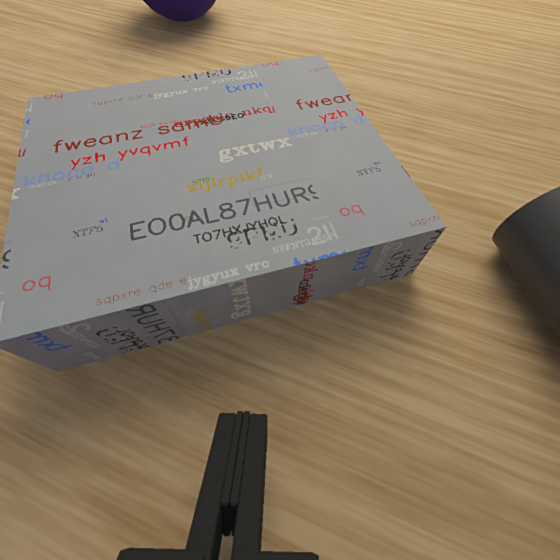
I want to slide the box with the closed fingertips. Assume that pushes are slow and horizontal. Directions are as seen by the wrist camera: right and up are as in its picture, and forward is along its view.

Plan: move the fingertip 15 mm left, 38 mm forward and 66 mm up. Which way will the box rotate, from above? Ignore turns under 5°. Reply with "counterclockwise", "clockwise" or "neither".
neither

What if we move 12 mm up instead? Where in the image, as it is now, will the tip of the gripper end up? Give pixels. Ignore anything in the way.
[244, 384]

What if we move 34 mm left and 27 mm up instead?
[130, 334]
